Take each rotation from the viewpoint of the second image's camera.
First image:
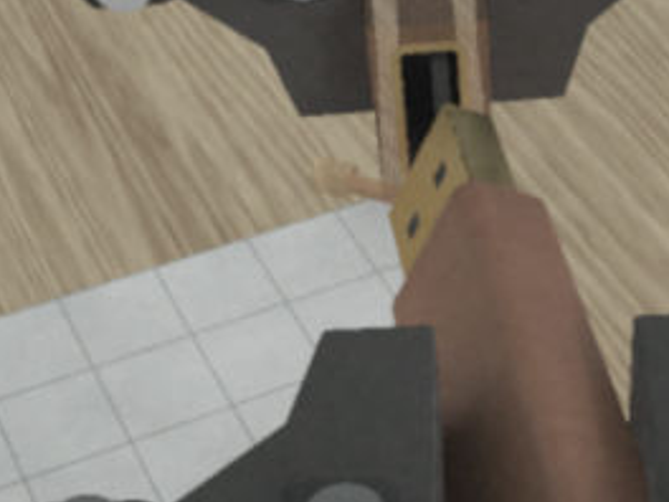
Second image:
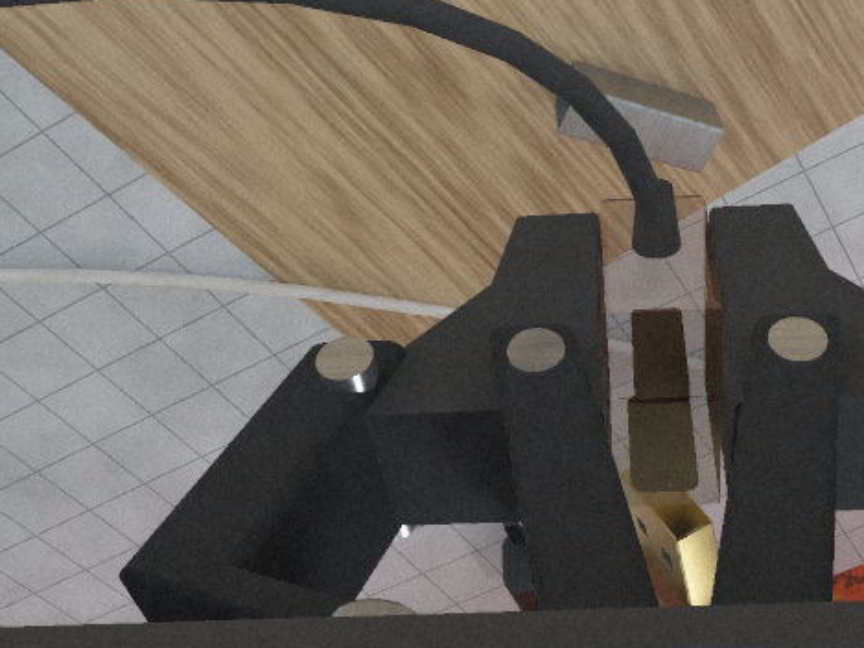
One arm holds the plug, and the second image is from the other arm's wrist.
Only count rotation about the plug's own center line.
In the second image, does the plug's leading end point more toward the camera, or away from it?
toward

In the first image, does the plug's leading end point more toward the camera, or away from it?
away

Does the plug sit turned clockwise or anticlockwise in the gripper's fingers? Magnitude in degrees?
anticlockwise, 28 deg
